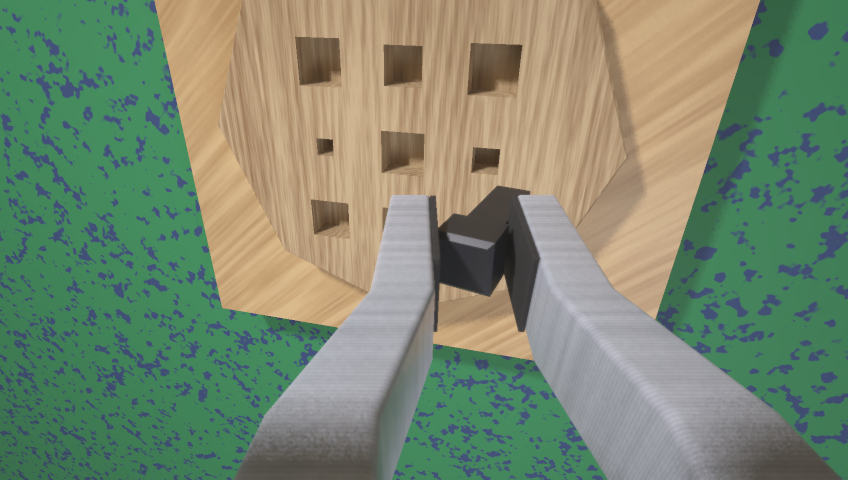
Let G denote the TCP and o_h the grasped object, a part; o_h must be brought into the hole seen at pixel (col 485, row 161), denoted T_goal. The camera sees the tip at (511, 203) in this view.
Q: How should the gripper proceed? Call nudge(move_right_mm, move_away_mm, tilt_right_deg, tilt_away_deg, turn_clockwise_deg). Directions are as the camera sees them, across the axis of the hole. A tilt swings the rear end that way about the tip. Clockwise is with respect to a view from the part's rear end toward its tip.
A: nudge(-9.1, 1.6, 14, -1, 1)
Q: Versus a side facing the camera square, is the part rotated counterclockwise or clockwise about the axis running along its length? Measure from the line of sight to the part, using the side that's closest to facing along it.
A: counterclockwise
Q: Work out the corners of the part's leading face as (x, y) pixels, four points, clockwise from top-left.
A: (497, 185), (530, 190), (526, 222), (494, 215)
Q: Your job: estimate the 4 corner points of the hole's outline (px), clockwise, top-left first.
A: (473, 147), (500, 149), (497, 175), (471, 172)
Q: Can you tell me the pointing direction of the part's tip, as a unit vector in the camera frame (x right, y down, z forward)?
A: [0.46, -0.40, 0.79]
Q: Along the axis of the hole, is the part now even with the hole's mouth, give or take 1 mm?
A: no
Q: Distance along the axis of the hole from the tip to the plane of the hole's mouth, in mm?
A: 33.4 mm
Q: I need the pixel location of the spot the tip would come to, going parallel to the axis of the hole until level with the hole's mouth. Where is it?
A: (516, 161)
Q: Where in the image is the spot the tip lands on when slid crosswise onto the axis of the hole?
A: (473, 203)
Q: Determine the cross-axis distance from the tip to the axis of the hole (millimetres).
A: 9.2
